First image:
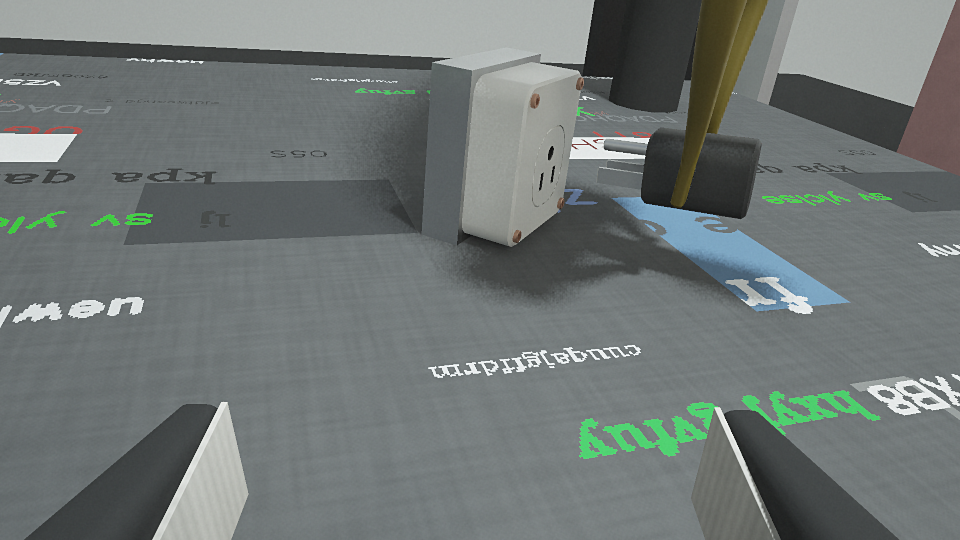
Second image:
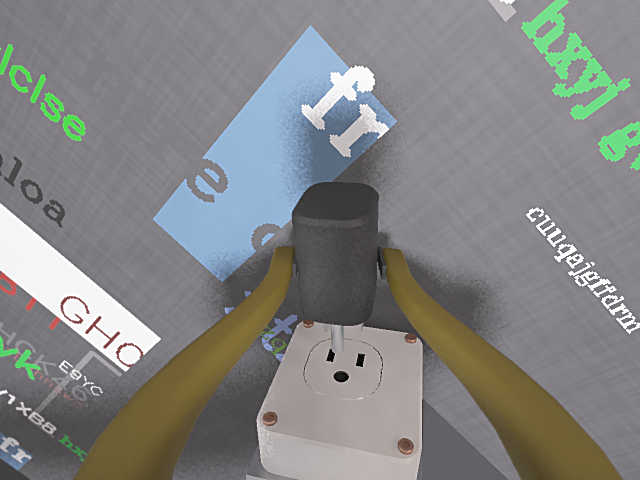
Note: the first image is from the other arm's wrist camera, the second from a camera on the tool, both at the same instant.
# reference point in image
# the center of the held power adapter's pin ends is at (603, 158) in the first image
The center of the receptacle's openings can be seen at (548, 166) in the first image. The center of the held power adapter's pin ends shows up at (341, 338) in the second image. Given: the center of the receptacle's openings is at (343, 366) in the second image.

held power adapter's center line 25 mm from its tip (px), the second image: (339, 285)
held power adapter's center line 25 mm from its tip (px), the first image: (665, 167)
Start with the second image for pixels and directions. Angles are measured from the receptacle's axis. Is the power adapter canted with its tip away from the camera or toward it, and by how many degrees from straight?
Tip away from the camera, 4.4°
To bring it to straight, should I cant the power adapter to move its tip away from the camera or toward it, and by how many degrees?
Tip toward the camera, 4.4°
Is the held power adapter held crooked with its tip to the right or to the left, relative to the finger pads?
right
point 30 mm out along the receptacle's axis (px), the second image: (345, 308)
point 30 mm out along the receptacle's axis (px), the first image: (616, 183)
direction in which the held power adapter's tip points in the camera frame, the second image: [0.05, 0.85, 0.52]
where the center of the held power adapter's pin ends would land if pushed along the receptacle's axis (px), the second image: (340, 382)
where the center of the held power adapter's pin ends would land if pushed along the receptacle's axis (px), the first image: (551, 146)
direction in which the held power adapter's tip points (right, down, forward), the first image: [-0.90, -0.20, 0.39]
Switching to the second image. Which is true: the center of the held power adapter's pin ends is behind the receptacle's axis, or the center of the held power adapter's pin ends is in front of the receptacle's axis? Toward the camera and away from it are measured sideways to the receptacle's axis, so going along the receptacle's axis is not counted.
in front
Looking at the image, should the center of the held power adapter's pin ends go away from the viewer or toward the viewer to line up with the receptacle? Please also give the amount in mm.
away, 8.8 mm
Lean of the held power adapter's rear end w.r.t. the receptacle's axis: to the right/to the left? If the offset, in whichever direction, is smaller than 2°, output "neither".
left
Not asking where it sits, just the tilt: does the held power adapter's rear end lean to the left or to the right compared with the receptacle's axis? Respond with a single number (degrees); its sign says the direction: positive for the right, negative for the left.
-2.7
